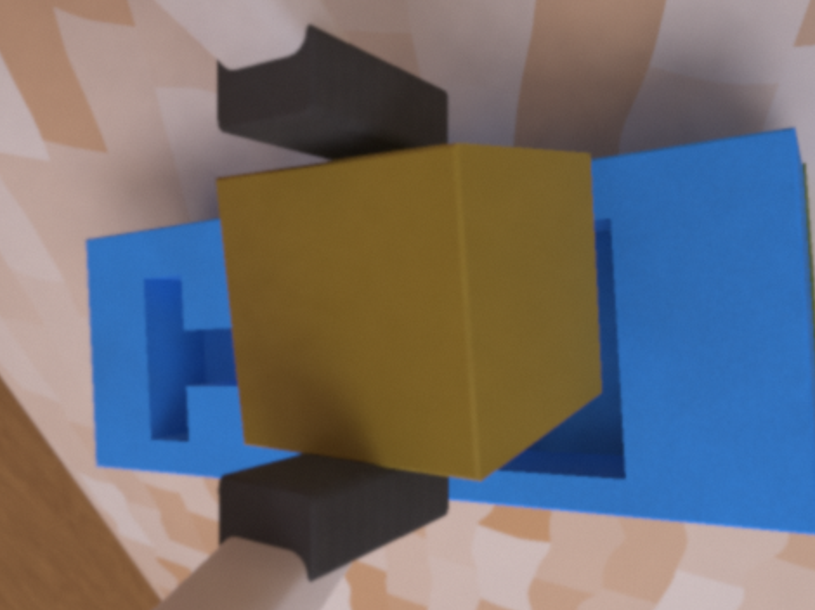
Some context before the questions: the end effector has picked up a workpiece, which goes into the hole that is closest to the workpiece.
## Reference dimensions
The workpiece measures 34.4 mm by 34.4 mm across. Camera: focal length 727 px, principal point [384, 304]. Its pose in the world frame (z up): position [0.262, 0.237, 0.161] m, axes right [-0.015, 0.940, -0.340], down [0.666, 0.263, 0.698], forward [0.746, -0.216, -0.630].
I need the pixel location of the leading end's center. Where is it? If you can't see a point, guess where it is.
[489, 277]
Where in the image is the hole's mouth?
[496, 351]
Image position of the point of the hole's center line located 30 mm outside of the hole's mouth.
[410, 365]
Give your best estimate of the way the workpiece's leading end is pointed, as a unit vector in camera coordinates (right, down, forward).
[0.57, -0.14, 0.81]
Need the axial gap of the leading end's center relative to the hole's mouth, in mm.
9.7
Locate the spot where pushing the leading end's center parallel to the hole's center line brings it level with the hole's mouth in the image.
[512, 278]
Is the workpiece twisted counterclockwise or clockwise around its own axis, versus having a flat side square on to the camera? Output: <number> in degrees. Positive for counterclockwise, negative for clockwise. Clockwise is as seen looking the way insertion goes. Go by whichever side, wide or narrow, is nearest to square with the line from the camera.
-11.3
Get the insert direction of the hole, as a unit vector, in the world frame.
[0.62, 0.30, -0.72]
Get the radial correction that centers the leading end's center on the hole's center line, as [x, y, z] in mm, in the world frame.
[9.5, 0.6, 8.4]
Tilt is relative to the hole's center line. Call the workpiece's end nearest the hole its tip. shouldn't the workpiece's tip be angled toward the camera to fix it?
no
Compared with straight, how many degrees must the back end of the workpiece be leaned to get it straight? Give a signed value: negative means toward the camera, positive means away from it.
-4.1°
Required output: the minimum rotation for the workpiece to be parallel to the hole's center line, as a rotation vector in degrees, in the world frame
[1, -8, -3]
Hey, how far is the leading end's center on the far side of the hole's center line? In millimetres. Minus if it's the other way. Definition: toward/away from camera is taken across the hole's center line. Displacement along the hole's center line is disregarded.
-3.7
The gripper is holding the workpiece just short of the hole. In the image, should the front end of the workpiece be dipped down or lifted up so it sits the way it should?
down
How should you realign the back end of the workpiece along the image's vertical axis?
Tilt it up
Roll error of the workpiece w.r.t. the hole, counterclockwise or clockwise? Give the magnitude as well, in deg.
2.9 degrees clockwise
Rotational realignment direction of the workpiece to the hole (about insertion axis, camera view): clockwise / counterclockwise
counterclockwise
